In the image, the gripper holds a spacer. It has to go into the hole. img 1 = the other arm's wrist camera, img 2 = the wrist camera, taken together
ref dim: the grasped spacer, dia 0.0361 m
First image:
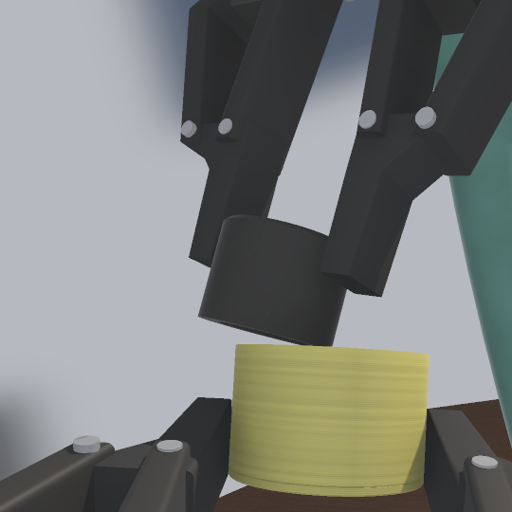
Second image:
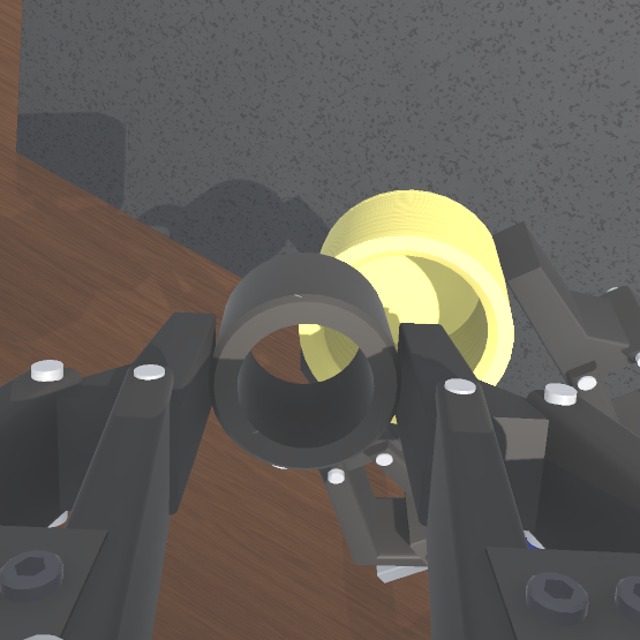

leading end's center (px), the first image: (265, 334)
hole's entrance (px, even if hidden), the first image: (332, 350)
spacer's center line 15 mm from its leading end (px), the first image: (279, 279)
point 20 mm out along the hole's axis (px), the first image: (336, 269)
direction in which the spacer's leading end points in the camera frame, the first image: [-0.25, 0.97, -0.05]
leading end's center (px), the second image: (304, 331)
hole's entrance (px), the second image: (404, 335)
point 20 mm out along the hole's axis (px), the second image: (399, 384)
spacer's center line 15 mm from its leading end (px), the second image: (305, 360)
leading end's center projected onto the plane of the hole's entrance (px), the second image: (307, 323)
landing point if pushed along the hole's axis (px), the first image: (264, 348)

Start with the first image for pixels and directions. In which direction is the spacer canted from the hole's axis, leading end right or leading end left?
left

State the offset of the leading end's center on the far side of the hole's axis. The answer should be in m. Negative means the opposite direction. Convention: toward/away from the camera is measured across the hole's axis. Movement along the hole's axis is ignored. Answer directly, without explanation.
+0.0130

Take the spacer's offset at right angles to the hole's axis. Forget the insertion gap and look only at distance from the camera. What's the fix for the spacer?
Move it toward the camera.

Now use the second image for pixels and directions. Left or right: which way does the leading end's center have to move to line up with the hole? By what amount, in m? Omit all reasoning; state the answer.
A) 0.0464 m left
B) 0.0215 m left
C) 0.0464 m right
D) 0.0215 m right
D

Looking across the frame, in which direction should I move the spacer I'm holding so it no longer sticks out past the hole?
To the right.
